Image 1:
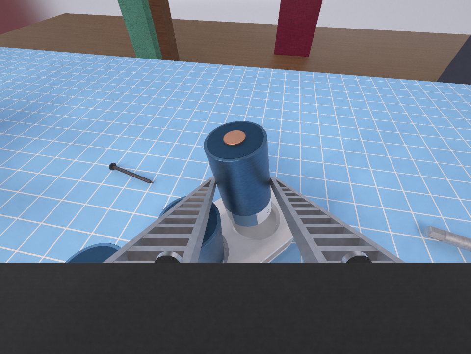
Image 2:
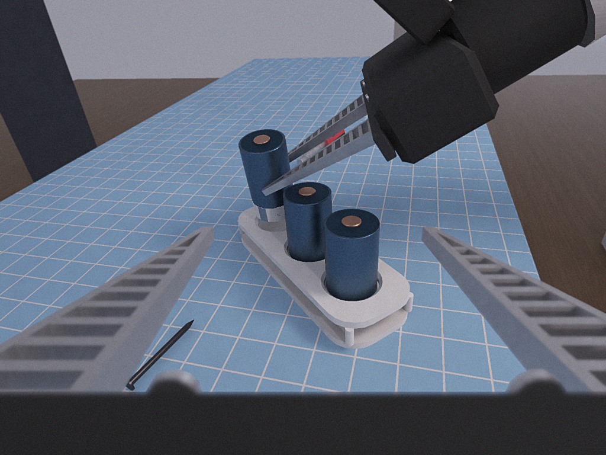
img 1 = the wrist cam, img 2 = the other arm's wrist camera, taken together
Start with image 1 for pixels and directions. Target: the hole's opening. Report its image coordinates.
(254, 215)

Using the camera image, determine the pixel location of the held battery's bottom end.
(248, 206)

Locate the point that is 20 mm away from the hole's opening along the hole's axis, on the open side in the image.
(256, 201)

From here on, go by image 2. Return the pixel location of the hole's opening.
(278, 218)

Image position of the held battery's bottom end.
(275, 208)

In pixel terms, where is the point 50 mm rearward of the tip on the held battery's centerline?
(264, 154)

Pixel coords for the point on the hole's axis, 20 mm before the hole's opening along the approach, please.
(276, 196)

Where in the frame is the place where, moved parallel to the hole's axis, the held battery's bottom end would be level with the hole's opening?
(277, 221)

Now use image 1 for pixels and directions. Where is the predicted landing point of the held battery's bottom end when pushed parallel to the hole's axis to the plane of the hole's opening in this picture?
(247, 215)

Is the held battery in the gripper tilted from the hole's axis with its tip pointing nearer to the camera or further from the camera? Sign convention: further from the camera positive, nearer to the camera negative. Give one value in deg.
-1

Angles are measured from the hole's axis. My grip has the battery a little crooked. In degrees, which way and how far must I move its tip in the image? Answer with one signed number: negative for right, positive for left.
10°

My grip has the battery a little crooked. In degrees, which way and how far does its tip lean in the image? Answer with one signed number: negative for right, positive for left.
-10°

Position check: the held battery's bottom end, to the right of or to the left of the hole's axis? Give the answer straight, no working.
left

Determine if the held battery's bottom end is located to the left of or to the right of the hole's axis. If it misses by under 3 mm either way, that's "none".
left

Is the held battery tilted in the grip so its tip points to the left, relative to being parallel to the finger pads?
no

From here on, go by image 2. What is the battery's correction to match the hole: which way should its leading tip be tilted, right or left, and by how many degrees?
Left, 4 degrees
